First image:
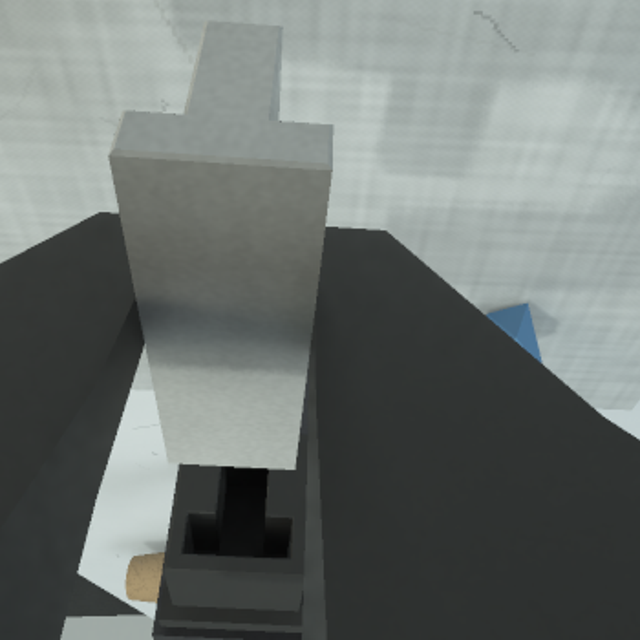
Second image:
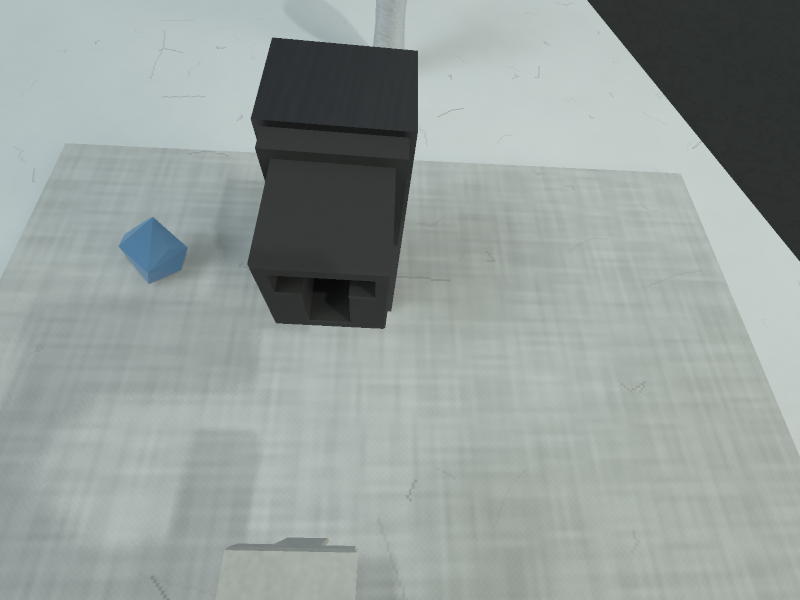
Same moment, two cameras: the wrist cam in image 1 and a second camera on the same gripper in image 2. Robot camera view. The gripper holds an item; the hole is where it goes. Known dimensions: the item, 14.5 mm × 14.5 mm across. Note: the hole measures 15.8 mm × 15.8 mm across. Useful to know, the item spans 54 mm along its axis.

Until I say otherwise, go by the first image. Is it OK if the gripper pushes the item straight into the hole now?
Yes. It's lined up and straight, so slide it straight in.
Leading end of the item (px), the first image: (238,404)
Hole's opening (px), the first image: (242,497)
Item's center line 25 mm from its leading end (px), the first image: (236,295)
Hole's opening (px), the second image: (326,302)
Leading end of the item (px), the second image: (300,542)
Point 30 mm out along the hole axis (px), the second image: (303,507)
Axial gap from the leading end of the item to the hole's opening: 3.40 cm
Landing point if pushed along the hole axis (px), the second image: (327,302)
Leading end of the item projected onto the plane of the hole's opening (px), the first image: (240,499)
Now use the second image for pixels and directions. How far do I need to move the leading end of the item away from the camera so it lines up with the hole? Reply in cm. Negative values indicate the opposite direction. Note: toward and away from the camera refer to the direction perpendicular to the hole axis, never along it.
0.04
